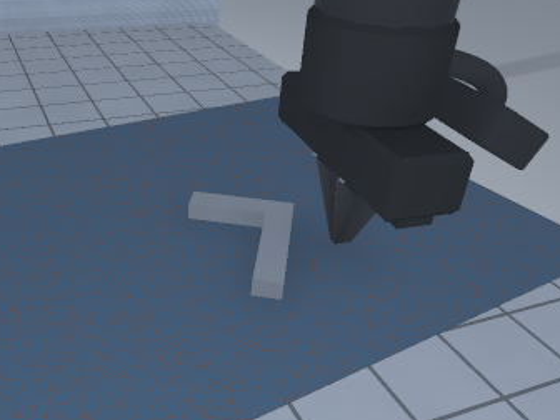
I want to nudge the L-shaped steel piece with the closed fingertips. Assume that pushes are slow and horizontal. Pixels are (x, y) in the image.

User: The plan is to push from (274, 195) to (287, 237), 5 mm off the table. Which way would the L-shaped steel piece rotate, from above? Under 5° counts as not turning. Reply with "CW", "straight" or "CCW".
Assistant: CW
